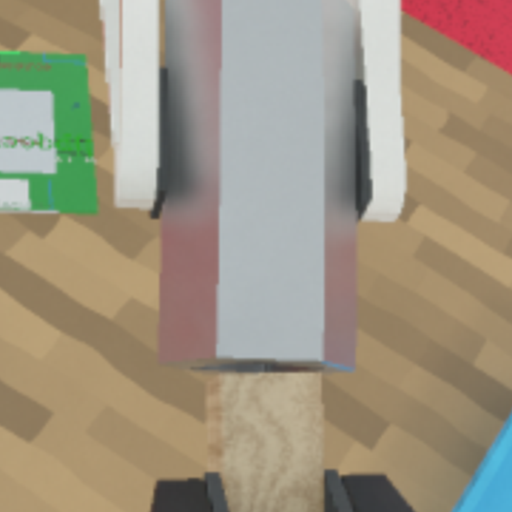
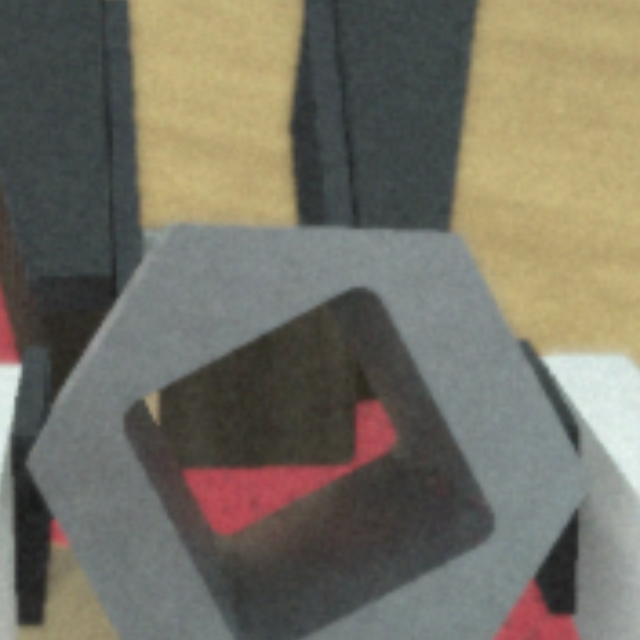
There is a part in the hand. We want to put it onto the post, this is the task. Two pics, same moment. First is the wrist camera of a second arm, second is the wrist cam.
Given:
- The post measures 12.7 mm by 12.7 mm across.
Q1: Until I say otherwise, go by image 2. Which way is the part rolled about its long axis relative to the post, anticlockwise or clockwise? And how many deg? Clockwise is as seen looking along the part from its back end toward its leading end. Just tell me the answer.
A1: 27° anticlockwise

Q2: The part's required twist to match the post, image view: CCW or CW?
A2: CW

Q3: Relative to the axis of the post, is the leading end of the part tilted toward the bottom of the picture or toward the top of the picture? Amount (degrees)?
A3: 0°

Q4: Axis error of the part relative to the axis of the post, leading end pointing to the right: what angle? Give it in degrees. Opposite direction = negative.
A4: 3
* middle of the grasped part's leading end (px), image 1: x=257, y=368
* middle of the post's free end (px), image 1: x=262, y=377
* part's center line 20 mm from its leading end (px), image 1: x=260, y=214
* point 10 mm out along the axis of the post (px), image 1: x=259, y=298
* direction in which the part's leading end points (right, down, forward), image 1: [-0.04, 0.99, -0.12]
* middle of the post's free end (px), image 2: x=256, y=368
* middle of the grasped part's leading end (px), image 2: x=261, y=401
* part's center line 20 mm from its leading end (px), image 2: x=277, y=424
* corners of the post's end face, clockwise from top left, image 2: x=155, y=271, x=354, y=267, x=357, y=465, x=159, y=470
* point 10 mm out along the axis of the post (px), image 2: x=272, y=378
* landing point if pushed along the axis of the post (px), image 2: x=260, y=399
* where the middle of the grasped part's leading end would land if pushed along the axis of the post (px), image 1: x=257, y=378
